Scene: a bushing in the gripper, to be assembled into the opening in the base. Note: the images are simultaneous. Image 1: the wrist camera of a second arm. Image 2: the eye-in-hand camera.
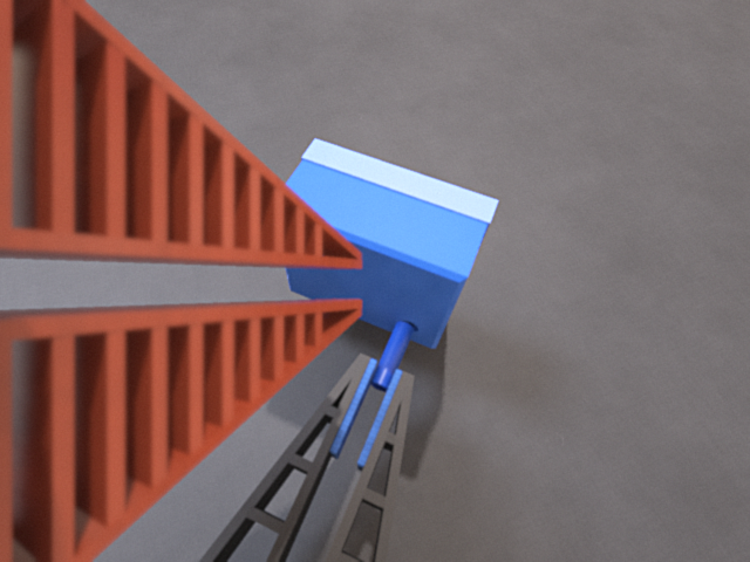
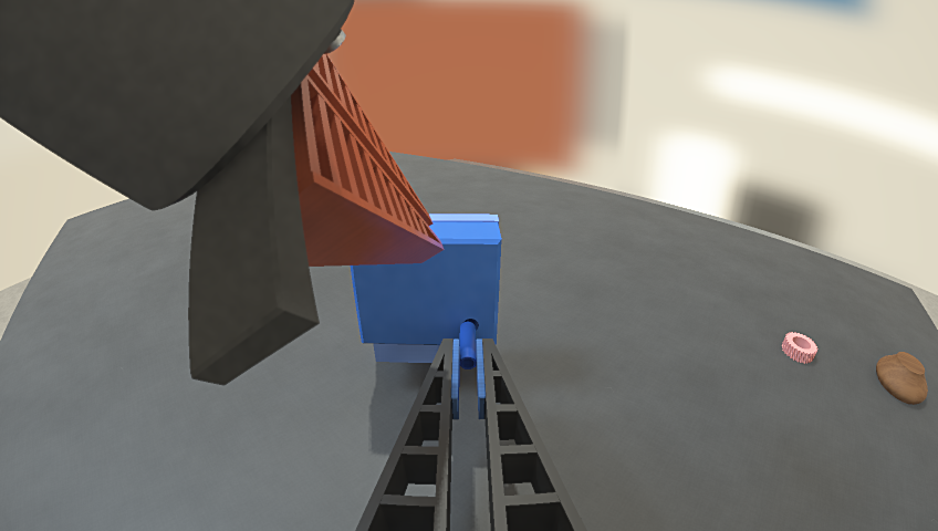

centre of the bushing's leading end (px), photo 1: [405, 326]
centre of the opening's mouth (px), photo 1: [409, 326]
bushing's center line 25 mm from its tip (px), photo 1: [379, 387]
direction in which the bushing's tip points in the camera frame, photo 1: [0.40, -0.78, 0.48]
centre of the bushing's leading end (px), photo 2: [467, 328]
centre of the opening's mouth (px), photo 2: [470, 325]
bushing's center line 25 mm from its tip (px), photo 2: [468, 363]
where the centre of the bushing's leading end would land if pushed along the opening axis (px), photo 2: [467, 327]
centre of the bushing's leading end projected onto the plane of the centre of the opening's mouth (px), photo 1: [405, 326]

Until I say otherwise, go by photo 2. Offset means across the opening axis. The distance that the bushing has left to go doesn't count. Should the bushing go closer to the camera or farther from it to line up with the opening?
Closer

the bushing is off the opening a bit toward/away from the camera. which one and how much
away, 1.2 mm
